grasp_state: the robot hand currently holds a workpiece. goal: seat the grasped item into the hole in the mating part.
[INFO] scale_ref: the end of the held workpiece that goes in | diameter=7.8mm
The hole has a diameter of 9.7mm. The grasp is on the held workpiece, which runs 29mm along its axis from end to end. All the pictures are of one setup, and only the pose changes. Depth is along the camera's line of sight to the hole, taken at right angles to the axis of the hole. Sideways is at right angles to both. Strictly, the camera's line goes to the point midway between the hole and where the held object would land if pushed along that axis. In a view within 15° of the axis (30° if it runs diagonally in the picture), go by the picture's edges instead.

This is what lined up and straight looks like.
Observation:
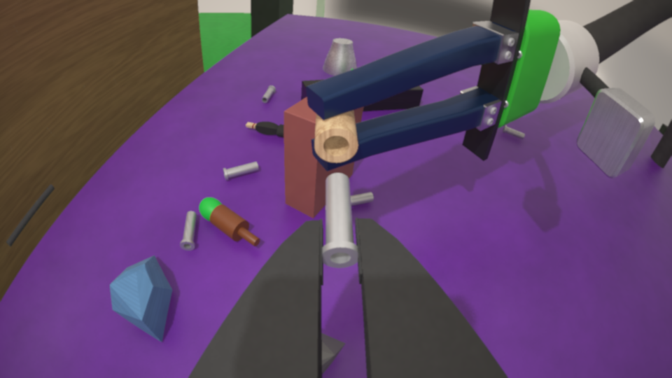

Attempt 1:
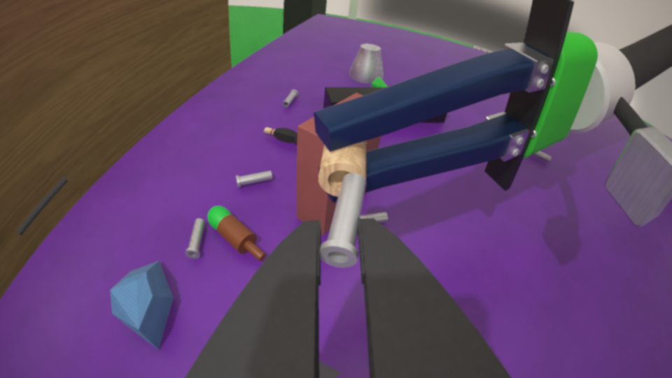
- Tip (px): [354, 181]
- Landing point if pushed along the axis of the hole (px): [354, 175]

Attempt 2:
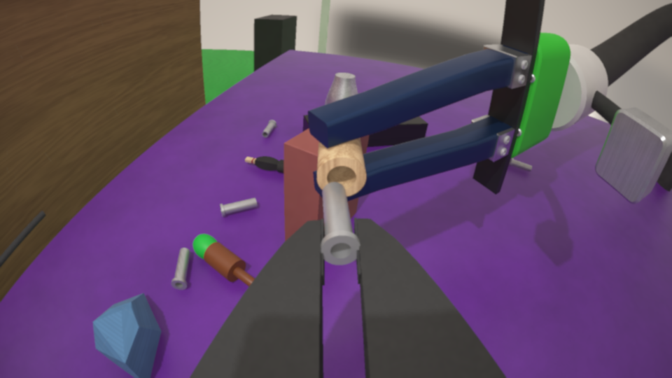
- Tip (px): [333, 192]
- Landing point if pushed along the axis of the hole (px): [333, 190]

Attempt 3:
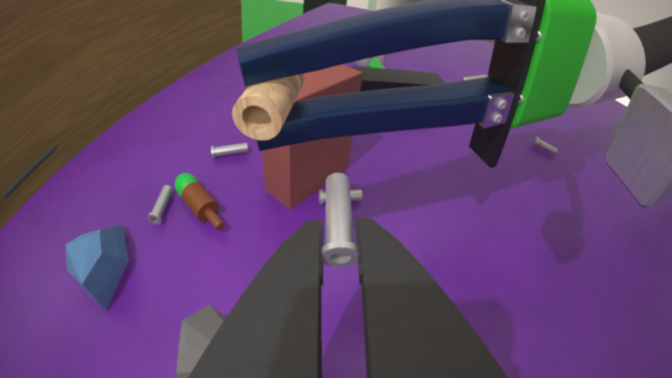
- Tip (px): [337, 181]
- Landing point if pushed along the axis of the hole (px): [338, 178]

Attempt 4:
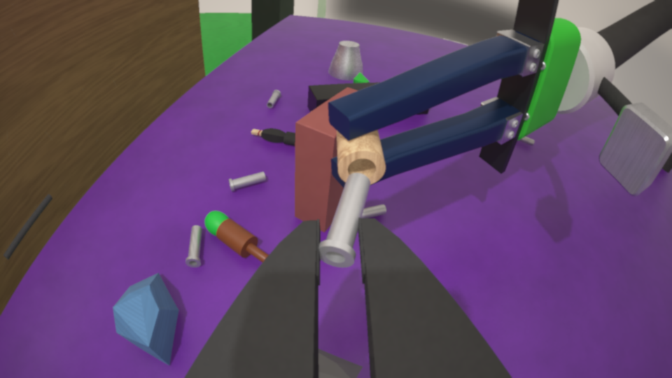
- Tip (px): [358, 181]
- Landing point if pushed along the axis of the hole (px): [357, 169]

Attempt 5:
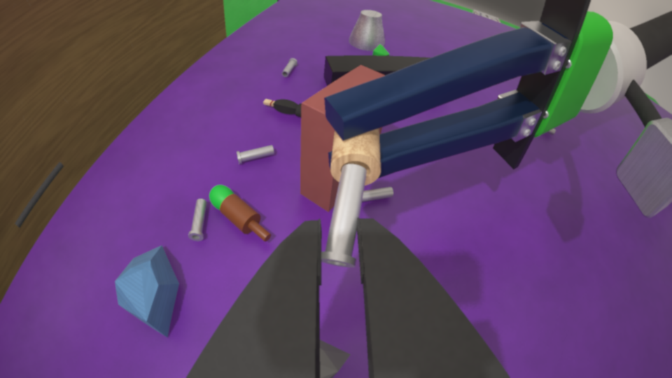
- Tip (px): [354, 170]
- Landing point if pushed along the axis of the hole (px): [354, 163]

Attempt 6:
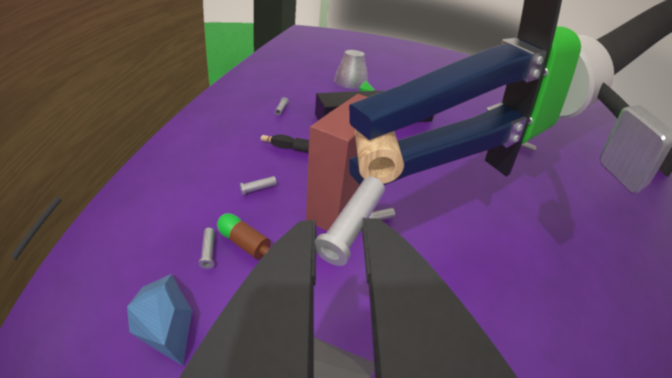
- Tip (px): [373, 186]
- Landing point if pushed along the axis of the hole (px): [369, 162]

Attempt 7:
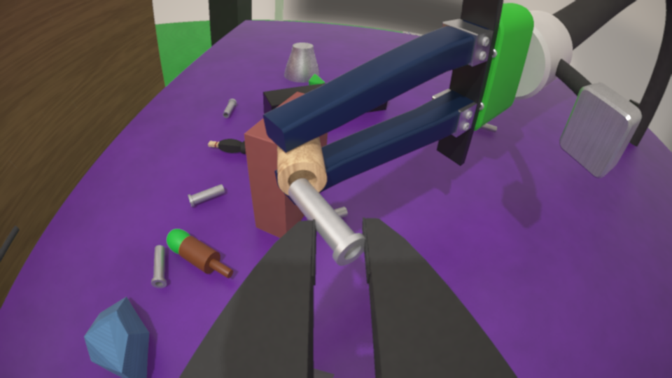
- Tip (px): [298, 188]
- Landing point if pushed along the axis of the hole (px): [298, 181]
